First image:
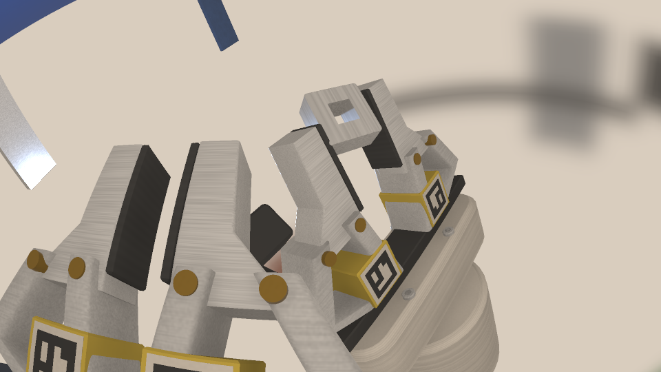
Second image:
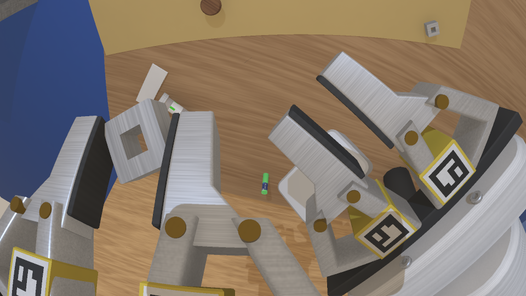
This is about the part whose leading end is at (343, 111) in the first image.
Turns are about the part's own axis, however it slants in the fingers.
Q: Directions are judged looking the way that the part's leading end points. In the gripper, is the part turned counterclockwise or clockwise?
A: counterclockwise

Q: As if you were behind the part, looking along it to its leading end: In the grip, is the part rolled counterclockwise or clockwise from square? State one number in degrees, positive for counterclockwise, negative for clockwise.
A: +22
